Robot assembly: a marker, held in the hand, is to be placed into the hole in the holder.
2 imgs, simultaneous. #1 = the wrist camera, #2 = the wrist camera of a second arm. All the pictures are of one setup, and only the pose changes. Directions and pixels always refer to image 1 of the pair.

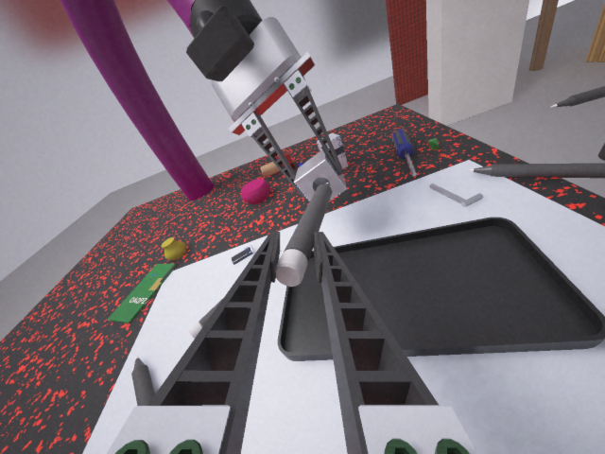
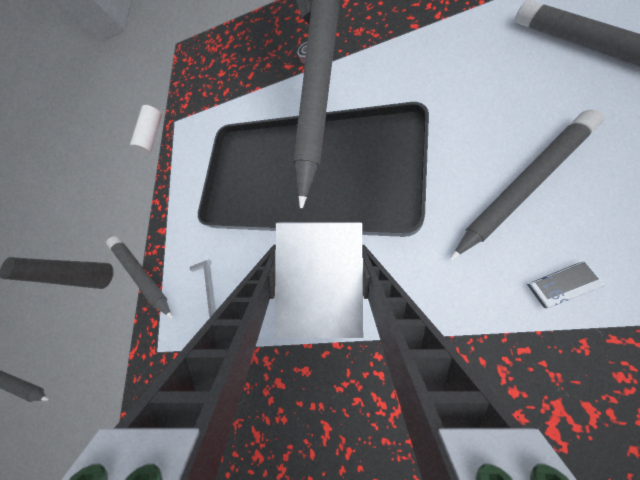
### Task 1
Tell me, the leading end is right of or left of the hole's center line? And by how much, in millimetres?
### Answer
6 mm right
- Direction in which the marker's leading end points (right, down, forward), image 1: [0.24, -0.48, 0.85]

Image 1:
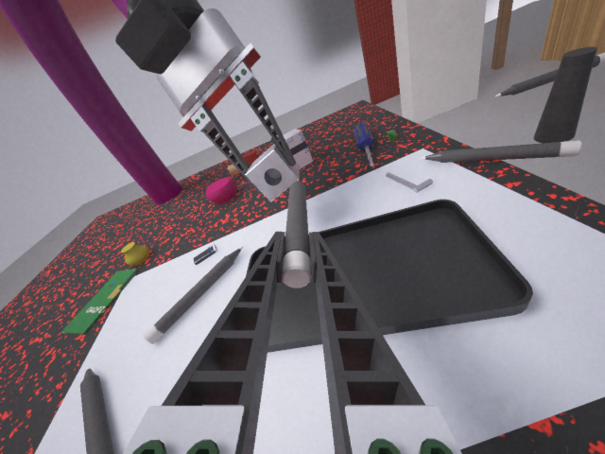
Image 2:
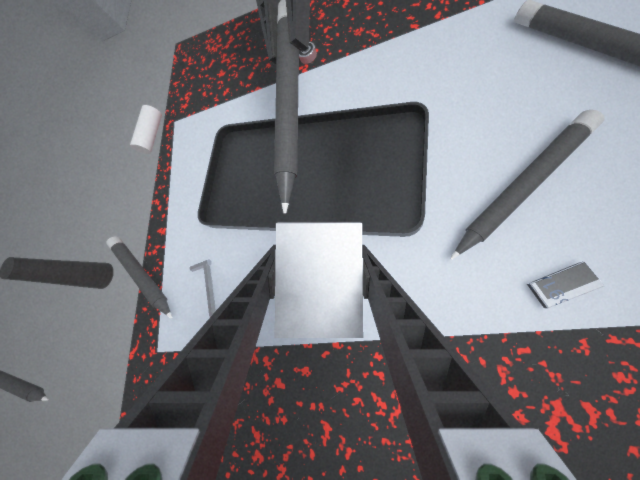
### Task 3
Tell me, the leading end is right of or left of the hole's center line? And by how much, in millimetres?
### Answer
22 mm right
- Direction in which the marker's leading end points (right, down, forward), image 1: [-0.01, -0.51, 0.86]

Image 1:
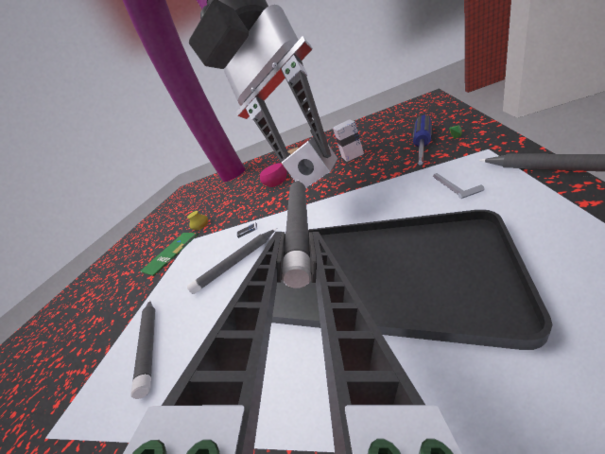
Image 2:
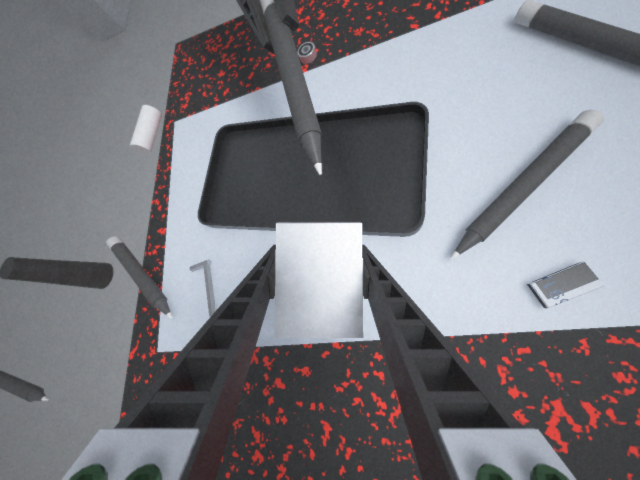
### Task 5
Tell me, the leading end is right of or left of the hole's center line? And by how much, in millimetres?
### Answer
0 mm
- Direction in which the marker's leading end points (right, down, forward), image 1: [-0.01, -0.51, 0.86]

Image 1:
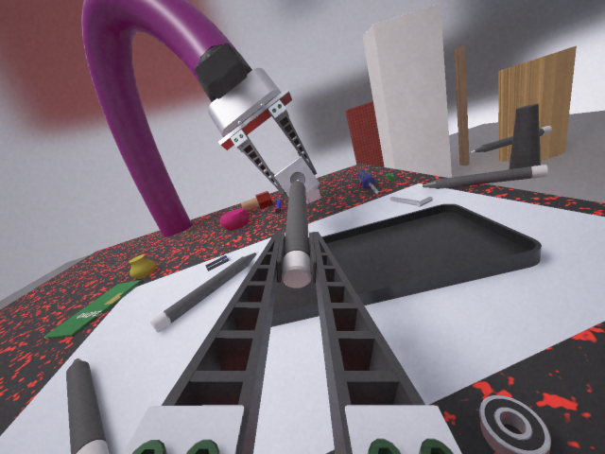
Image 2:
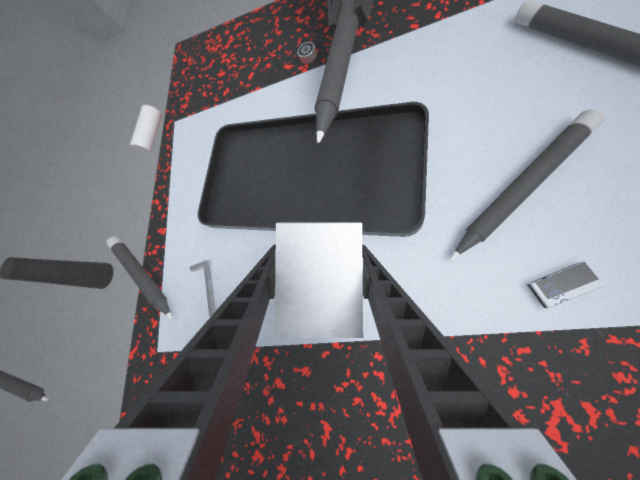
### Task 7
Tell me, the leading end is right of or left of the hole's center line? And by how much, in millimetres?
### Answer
0 mm
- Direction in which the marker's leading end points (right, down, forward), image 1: [-0.01, -0.51, 0.86]

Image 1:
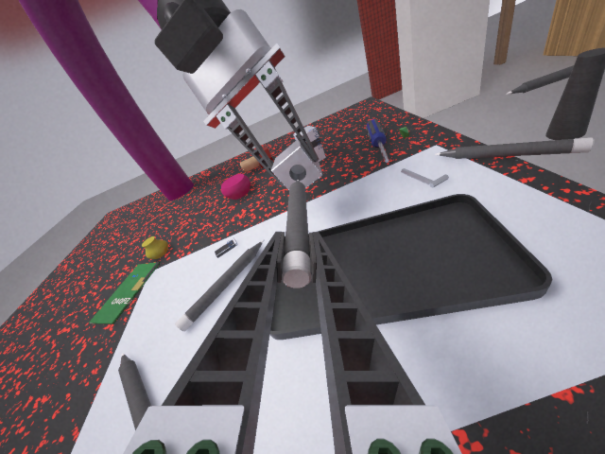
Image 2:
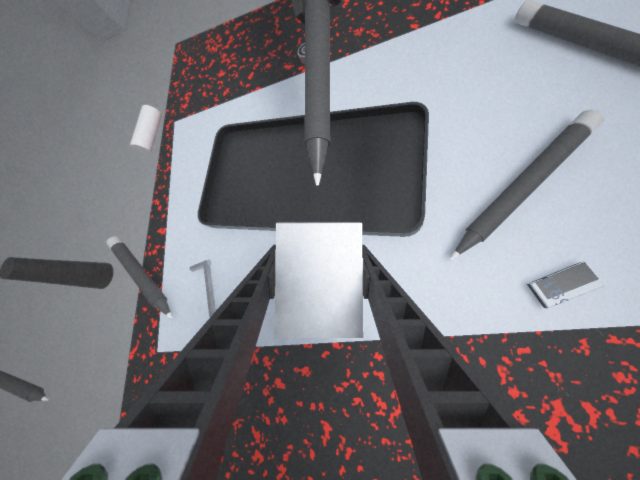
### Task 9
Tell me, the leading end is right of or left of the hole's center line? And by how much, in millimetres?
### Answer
0 mm
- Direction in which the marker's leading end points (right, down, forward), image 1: [-0.01, -0.51, 0.86]
